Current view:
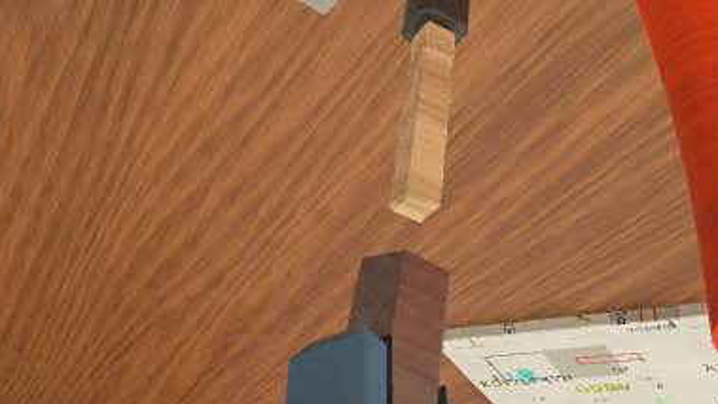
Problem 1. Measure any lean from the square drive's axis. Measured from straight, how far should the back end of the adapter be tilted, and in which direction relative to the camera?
3°, away from the camera
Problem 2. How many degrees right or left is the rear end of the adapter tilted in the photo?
2° left.
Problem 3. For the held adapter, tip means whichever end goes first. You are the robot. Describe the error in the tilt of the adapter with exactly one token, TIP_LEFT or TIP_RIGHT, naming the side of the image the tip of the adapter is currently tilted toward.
TIP_RIGHT
